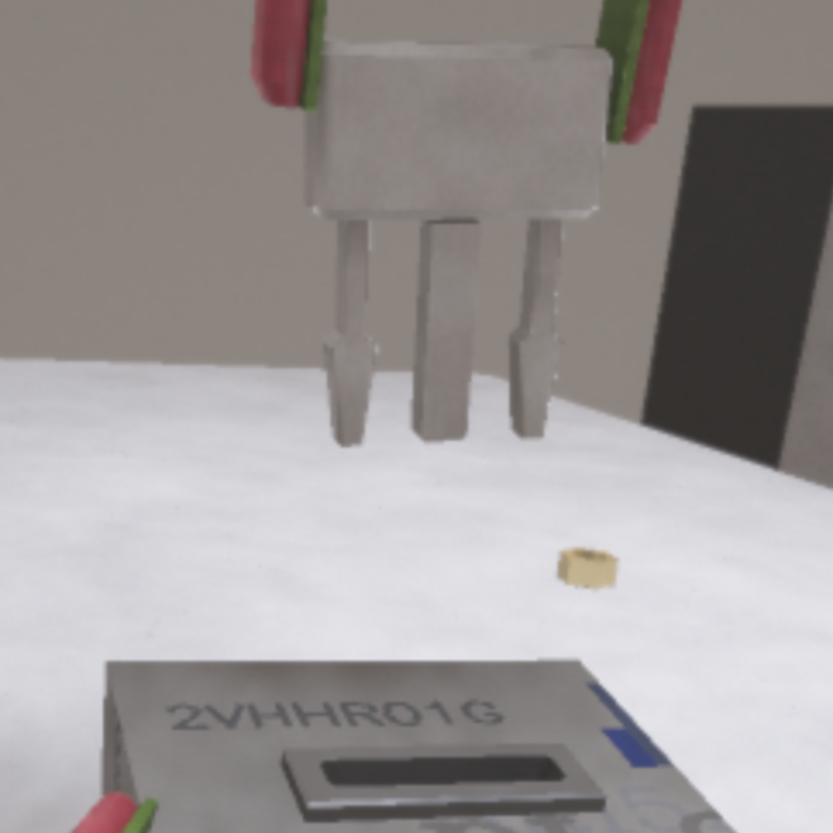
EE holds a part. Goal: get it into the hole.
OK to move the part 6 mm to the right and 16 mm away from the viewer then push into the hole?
No. That move goes the wrong way. Tilt the part's rear end 5° to the right, pivoting on its tip. Move the part 6 mm to the right and 16 mm toward the viewer. Then slide it straight in.

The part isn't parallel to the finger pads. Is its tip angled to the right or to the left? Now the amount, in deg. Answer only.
Right, 5°

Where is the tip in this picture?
(438, 437)

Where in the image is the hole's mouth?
(444, 770)

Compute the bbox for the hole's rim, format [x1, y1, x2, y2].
[317, 754, 569, 787]

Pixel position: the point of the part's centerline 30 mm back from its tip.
(457, 124)

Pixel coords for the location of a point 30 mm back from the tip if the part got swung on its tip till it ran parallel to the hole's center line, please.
(482, 126)

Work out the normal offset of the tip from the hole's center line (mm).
17 mm
